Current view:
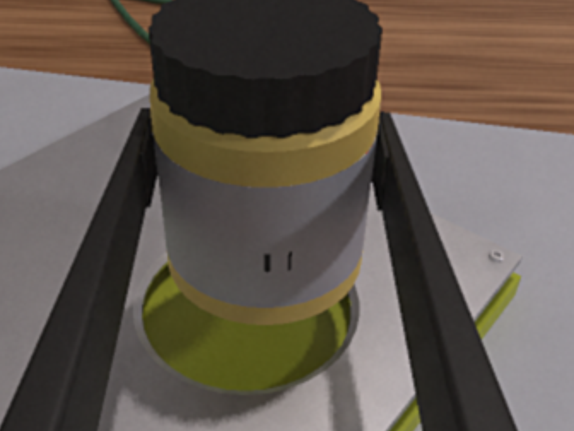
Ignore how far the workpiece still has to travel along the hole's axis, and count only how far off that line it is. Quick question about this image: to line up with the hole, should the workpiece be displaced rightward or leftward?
It should be displaced leftward.
